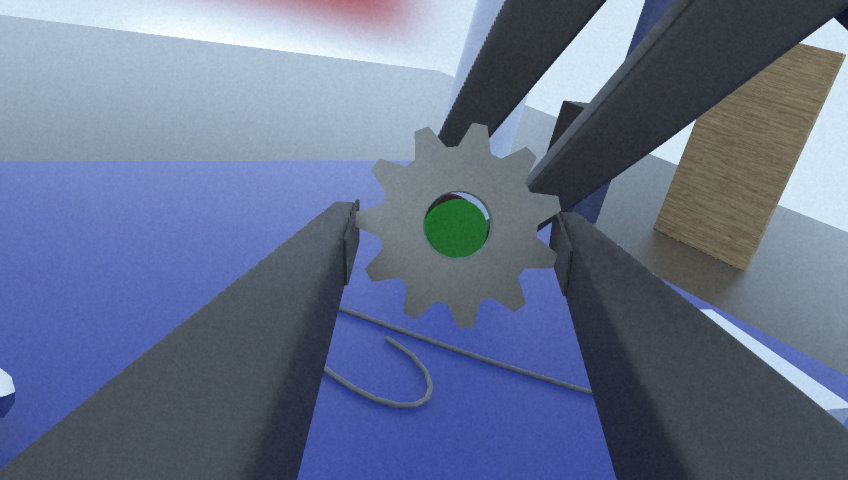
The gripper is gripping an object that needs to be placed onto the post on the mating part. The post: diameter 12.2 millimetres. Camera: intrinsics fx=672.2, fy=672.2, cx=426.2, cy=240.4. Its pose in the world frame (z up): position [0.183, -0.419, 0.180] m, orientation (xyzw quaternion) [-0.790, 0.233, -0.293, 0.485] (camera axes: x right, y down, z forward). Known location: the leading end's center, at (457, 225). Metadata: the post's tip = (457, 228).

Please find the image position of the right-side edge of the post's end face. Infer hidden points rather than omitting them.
(487, 228)

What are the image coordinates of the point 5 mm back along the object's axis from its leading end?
(457, 225)

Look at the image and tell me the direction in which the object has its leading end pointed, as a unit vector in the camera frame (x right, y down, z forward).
[0.02, -0.04, 1.00]

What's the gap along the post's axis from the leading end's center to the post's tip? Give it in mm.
Hard to tell from nearly end-on: probably 3 to 18 mm. A look from the side would settle it.

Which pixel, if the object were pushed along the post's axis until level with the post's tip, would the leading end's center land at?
(451, 225)

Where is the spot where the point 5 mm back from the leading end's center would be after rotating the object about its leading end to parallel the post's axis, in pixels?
(460, 224)

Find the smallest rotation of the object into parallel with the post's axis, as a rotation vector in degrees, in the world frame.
[-1, 3, 4]

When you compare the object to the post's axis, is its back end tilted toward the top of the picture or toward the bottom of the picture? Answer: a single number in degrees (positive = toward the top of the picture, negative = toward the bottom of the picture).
-2.0

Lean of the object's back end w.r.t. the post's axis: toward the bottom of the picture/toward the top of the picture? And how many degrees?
2.0° down

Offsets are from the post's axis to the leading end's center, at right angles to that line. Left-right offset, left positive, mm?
1.4 mm

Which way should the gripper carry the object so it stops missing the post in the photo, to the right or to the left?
It should carry it to the right.

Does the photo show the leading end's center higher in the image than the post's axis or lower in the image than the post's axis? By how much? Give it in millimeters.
0.6 mm higher

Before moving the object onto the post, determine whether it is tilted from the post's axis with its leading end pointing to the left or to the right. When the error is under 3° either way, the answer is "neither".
Right

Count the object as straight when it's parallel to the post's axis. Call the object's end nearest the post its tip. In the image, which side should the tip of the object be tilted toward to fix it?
Left

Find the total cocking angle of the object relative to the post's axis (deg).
5.6
